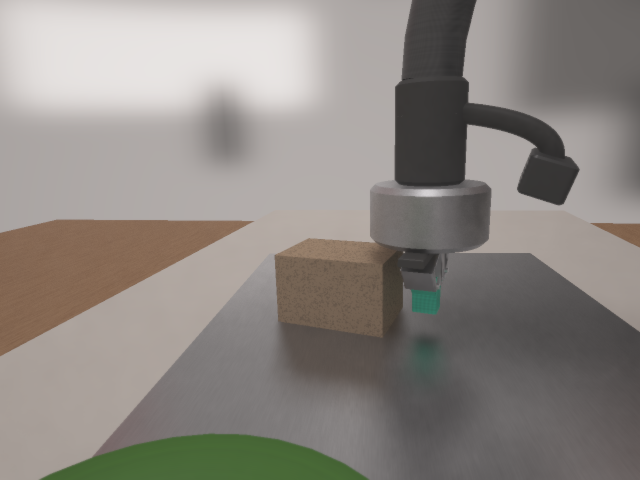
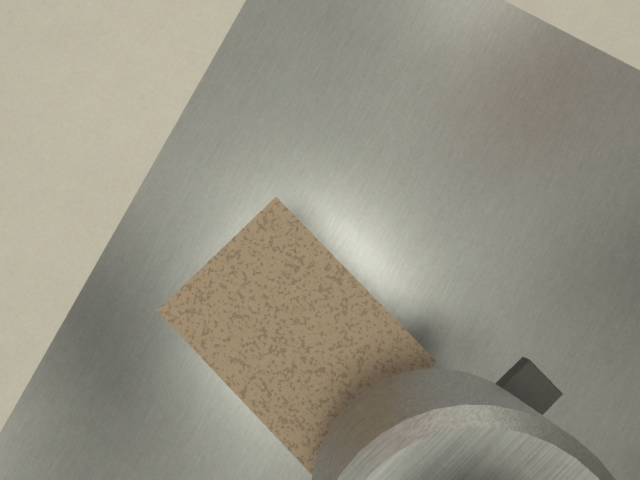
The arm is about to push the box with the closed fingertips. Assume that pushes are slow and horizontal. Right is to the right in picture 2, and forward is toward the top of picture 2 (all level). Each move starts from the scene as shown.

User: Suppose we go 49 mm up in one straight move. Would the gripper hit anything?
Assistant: No

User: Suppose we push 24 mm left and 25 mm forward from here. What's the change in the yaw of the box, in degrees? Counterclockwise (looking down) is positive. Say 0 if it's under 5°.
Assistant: 0

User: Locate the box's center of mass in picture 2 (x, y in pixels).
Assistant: (300, 324)

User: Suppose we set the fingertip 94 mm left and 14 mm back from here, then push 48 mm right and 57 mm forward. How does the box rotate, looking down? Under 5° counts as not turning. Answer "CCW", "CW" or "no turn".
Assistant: CCW

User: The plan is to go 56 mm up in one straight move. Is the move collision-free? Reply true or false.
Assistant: true

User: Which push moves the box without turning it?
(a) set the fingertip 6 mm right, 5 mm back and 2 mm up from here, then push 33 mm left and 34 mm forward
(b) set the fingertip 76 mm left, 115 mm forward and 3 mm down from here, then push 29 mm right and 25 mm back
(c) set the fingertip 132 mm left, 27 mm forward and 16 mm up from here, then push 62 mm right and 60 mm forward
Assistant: (a)

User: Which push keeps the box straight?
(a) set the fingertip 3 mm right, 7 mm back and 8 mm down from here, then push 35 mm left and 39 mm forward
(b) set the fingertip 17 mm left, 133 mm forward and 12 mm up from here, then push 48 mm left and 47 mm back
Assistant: (a)
